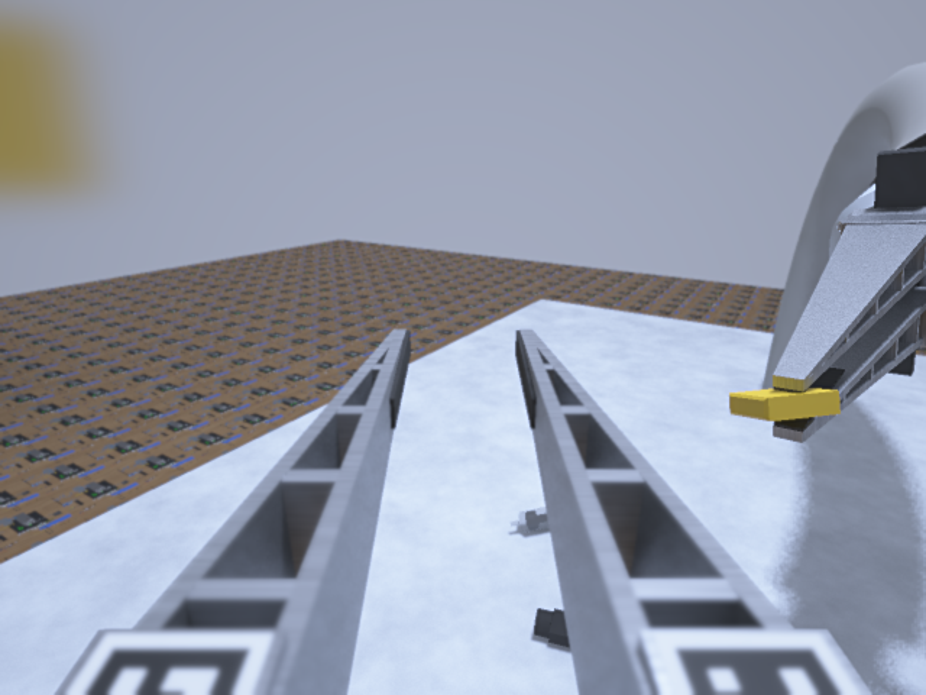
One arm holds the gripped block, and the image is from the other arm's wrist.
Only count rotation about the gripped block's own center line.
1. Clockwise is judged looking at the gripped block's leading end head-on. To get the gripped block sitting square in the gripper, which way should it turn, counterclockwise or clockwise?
clockwise
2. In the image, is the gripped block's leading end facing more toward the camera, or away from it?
toward
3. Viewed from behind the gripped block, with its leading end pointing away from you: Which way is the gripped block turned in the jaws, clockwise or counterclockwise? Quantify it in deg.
clockwise, 18.6°
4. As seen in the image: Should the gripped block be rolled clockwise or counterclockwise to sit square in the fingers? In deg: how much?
clockwise, 18.6°
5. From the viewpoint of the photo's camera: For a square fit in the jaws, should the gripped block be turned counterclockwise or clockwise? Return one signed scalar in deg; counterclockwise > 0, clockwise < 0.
-18.6
